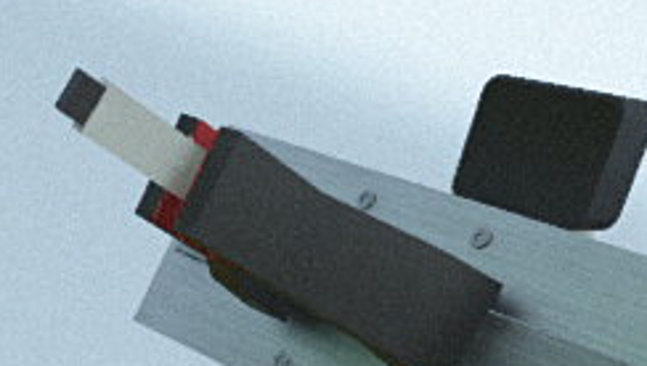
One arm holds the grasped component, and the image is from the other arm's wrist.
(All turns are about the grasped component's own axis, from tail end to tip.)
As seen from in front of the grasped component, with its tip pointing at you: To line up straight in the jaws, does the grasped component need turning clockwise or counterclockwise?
counterclockwise
